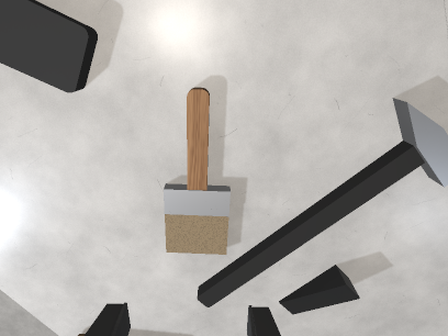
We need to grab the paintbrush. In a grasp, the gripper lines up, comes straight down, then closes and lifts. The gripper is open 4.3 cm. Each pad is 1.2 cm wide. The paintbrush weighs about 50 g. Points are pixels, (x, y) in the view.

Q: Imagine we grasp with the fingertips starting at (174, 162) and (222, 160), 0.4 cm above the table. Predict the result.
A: It's held firmly, and lifts cleanly.
